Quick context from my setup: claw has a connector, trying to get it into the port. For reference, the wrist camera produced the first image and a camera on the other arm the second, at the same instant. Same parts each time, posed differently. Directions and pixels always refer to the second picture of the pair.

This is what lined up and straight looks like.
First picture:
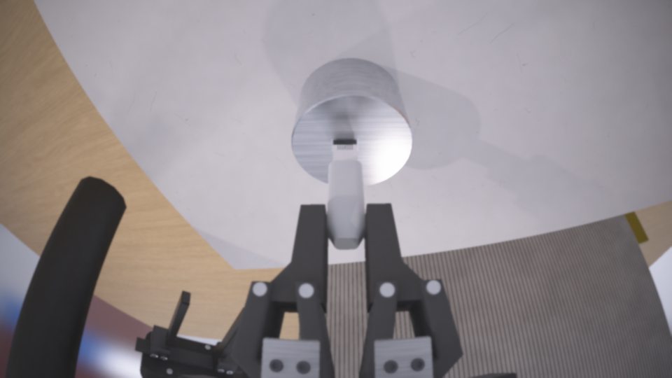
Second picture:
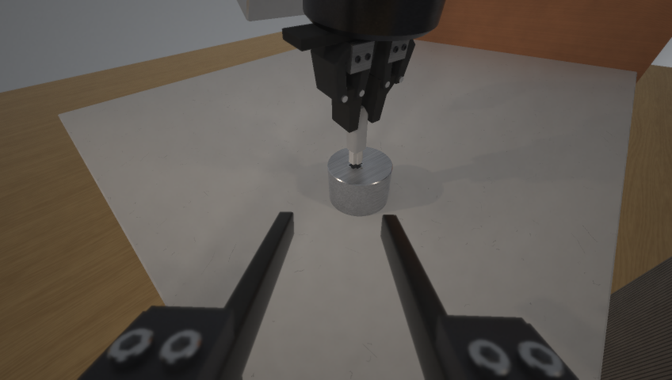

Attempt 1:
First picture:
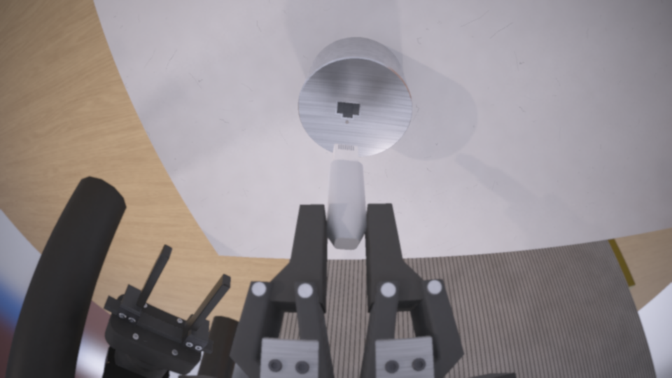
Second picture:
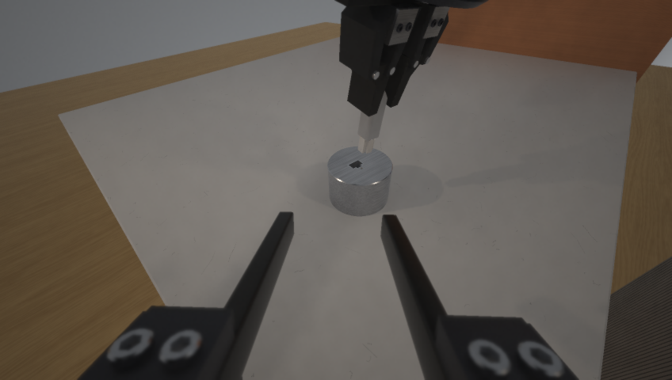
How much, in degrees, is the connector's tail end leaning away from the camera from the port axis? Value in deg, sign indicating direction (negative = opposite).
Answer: -1
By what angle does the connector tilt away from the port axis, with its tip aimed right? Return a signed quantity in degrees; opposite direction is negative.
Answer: -6
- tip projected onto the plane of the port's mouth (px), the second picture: (363, 169)
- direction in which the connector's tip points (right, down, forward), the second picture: [-0.08, 0.72, 0.69]
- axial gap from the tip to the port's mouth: 22 mm

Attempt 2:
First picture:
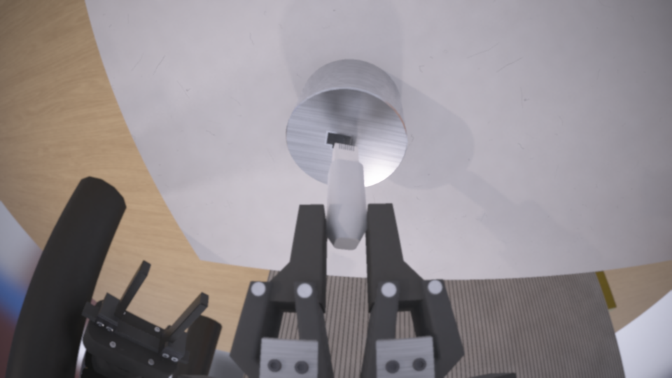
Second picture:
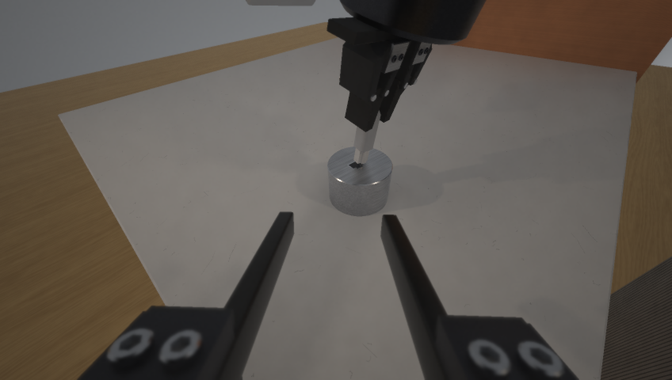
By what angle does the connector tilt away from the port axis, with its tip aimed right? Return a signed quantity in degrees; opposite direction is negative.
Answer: -7
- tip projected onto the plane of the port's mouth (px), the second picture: (360, 163)
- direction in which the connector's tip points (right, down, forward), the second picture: [-0.10, 0.73, 0.67]
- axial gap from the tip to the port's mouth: 4 mm

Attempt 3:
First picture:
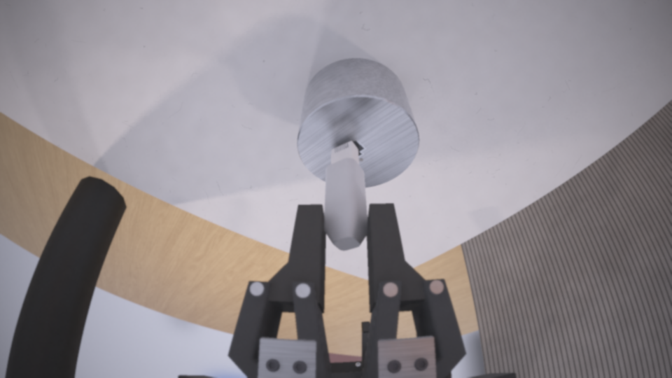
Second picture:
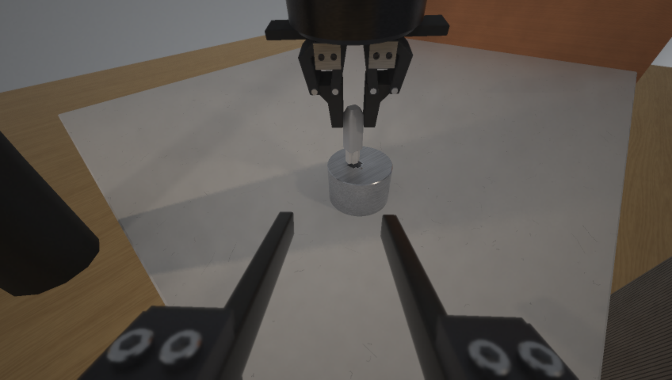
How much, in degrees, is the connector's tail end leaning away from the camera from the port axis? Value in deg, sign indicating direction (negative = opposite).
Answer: 0
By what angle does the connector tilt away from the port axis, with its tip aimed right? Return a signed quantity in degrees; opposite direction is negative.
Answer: 0
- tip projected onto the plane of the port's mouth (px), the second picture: (352, 162)
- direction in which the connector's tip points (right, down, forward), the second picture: [0.03, 0.74, 0.68]
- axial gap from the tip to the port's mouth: 2 mm

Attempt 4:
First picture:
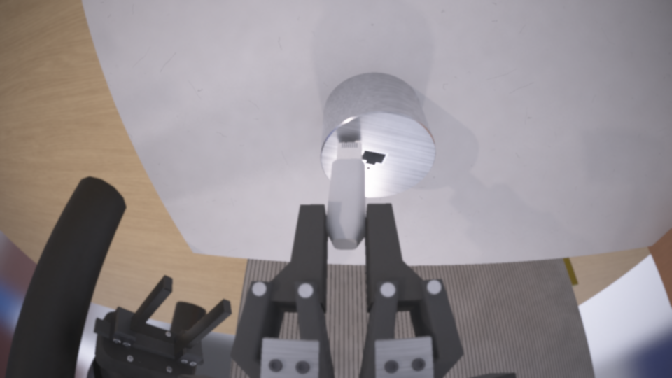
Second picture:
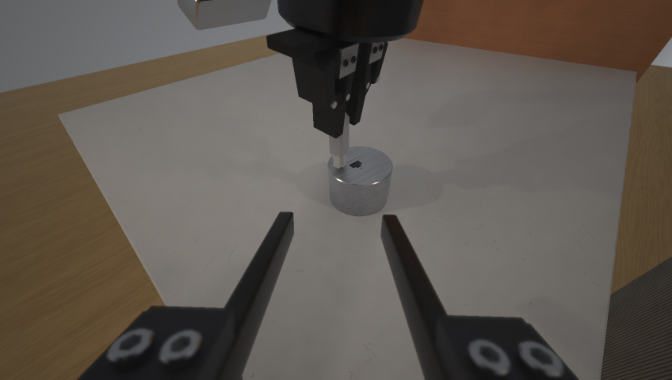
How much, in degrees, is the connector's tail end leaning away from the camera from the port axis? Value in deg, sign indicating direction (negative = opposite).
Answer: -4
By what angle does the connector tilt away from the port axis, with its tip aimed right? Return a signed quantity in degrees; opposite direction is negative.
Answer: 0
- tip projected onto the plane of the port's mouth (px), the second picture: (339, 167)
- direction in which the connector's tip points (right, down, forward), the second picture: [0.03, 0.69, 0.72]
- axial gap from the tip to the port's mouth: 3 mm

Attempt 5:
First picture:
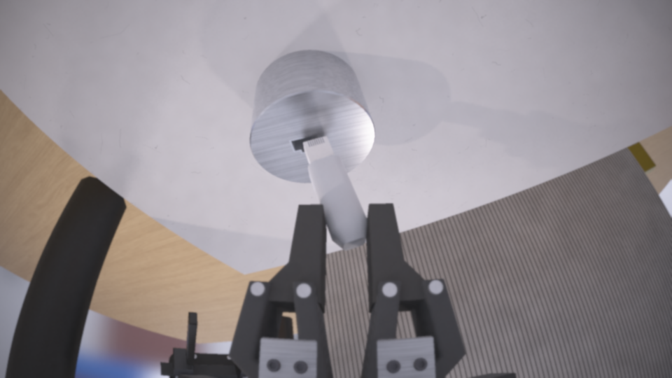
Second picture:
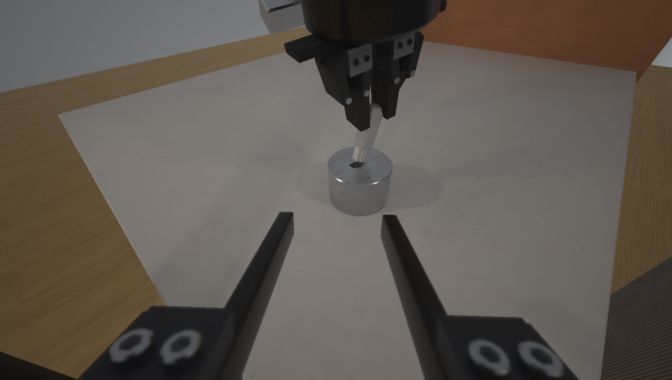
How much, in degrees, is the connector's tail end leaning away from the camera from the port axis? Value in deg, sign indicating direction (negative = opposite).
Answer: 2
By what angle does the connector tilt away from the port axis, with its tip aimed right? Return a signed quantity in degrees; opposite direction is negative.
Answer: -12
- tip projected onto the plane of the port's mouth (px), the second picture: (358, 161)
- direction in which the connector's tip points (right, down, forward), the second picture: [-0.18, 0.73, 0.66]
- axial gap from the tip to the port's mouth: 3 mm
